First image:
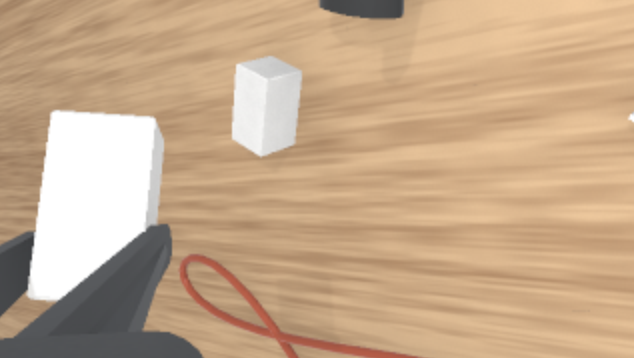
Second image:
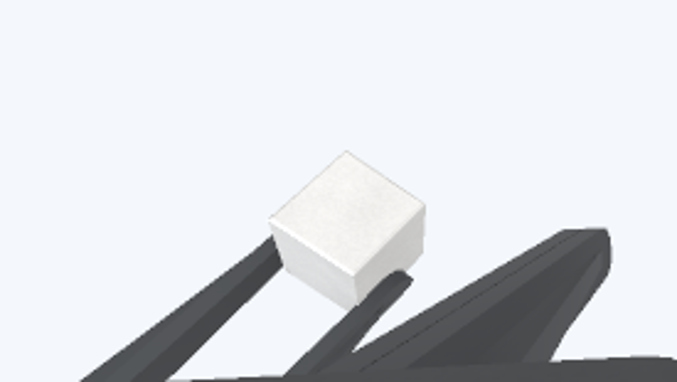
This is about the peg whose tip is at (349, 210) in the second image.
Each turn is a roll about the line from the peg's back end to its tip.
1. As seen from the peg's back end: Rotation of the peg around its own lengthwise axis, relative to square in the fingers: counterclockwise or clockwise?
clockwise
